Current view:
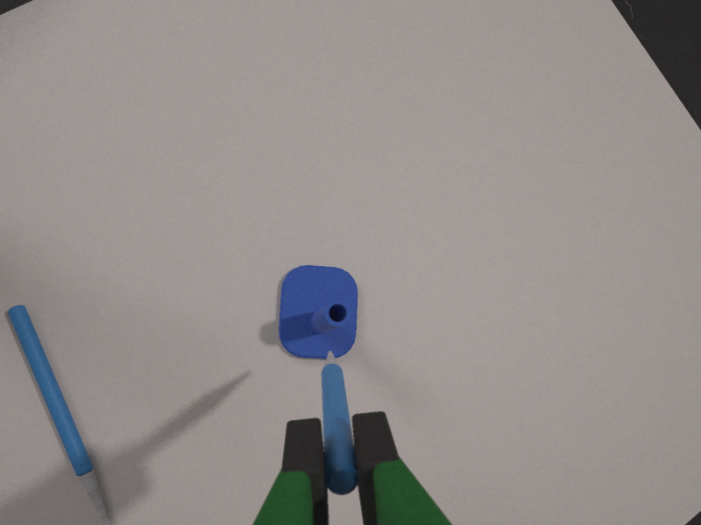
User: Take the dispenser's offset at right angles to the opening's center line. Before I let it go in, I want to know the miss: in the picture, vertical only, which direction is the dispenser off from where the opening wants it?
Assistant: Down
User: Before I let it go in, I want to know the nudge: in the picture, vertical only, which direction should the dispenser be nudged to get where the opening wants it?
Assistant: Up
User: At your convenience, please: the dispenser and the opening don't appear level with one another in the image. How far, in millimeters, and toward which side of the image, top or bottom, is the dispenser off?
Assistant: Toward the bottom, 14.5 mm
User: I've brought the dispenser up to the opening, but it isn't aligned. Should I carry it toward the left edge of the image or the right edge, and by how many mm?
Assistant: The right edge, 4.0 mm
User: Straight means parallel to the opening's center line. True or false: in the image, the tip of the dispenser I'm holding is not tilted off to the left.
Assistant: True
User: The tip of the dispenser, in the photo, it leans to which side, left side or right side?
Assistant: right
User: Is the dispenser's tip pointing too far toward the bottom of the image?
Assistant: No
